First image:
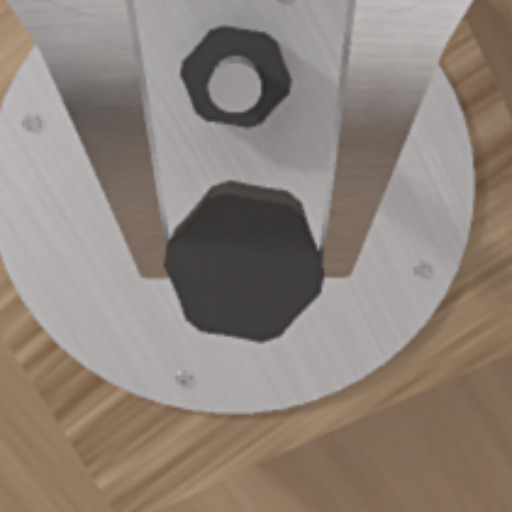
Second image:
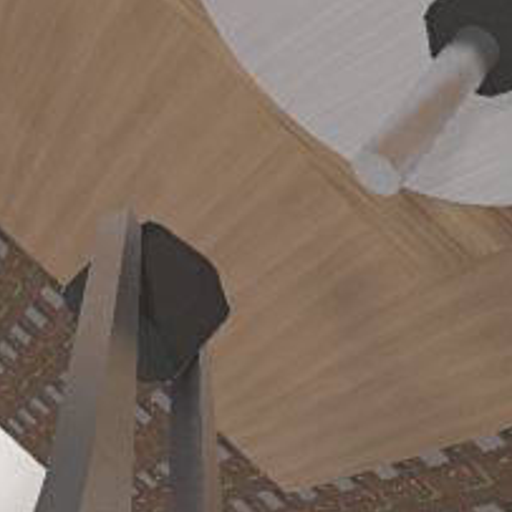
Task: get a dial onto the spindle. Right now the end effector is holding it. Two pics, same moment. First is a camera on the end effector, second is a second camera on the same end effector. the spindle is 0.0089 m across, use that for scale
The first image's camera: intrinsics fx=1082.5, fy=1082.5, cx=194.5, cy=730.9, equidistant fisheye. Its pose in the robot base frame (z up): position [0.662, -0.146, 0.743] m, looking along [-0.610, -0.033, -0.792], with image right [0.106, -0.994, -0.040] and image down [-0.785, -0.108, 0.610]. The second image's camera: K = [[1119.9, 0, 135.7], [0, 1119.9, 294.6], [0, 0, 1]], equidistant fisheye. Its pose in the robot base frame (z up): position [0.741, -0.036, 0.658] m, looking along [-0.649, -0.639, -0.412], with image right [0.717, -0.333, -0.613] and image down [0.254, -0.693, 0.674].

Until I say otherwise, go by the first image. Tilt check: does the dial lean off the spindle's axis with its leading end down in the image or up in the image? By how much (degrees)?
Down, 1°
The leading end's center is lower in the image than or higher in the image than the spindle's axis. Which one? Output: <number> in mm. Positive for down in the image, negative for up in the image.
24
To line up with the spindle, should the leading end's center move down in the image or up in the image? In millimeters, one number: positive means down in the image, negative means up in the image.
-24
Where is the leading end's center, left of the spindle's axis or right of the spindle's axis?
Right
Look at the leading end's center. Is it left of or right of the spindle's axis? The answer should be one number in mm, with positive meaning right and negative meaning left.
2
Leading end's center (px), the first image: [246, 249]
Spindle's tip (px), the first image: [234, 87]
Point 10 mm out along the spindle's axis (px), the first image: [234, 91]
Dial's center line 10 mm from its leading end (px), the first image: [244, 262]
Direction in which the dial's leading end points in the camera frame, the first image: [0.06, -0.60, 0.80]
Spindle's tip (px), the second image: [375, 173]
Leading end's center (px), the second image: [174, 272]
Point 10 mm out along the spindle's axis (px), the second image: [343, 213]
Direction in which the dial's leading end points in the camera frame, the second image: [0.61, -0.66, 0.44]
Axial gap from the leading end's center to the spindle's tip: 27 mm
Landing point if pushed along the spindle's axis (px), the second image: [268, 168]
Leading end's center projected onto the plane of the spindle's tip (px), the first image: [245, 218]
